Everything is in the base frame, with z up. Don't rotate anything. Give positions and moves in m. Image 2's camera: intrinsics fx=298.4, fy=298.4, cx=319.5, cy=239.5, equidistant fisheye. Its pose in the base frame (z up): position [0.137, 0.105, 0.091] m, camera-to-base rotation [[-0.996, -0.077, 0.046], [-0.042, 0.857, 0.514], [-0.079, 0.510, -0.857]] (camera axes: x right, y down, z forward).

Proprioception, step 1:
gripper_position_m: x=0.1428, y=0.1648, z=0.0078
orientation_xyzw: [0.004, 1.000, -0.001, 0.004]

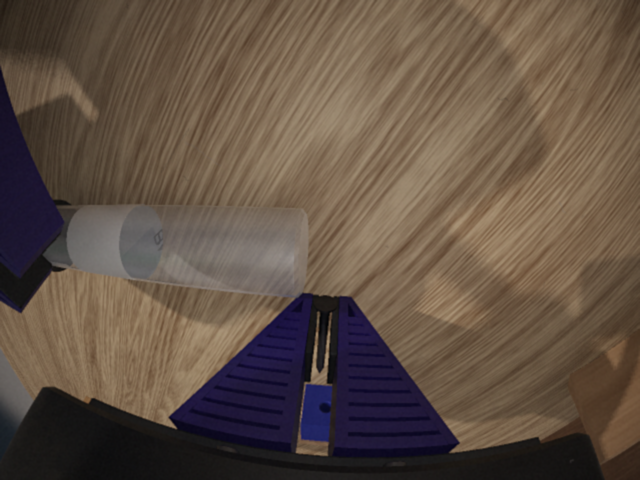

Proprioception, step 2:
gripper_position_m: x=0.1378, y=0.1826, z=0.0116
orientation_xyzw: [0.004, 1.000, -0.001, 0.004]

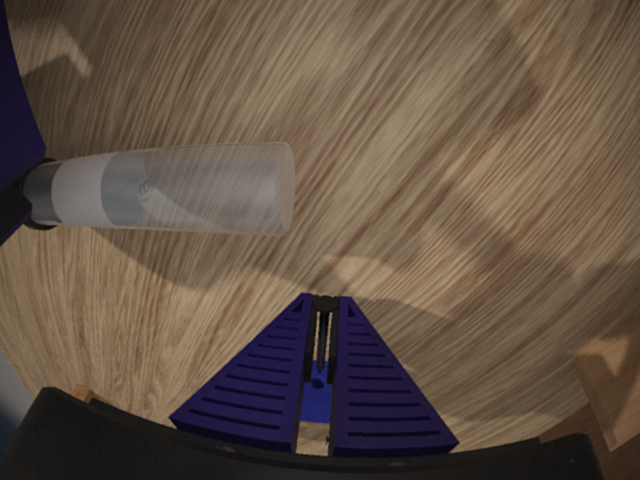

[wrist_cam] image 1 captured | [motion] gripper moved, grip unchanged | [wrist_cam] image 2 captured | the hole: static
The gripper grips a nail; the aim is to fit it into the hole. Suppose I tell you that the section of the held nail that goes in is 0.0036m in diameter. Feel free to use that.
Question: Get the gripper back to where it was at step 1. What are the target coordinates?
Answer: x=0.1428, y=0.1648, z=0.0078
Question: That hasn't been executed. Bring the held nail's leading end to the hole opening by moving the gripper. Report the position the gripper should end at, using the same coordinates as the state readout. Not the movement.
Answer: x=0.1381, y=0.1949, z=0.0090
